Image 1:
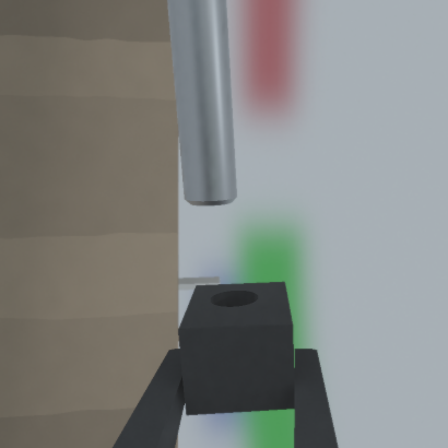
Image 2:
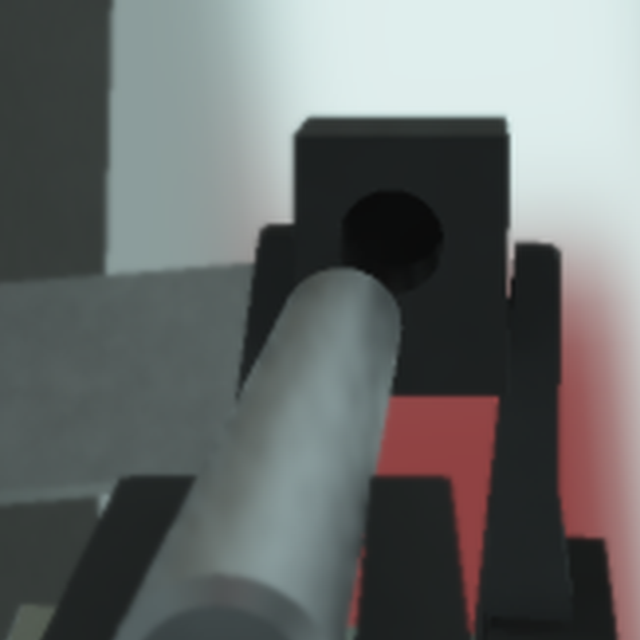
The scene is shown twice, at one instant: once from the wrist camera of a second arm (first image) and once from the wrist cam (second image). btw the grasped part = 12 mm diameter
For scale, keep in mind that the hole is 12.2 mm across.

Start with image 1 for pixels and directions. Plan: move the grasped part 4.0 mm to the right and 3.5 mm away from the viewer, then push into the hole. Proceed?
Yes. It's already straight, so go ahead.
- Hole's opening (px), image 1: (234, 298)
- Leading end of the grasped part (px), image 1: (211, 202)
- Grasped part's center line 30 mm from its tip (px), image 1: (201, 61)
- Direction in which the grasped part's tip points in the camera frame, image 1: [0.02, 0.96, 0.28]
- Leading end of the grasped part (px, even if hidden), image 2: (342, 324)
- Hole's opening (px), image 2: (390, 242)
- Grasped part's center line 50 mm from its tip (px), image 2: (288, 484)
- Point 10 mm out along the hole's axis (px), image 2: (386, 258)
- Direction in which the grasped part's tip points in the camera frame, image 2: [0.00, -0.14, 0.99]
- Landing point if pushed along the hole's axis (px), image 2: (359, 275)
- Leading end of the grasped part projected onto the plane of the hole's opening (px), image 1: (218, 304)
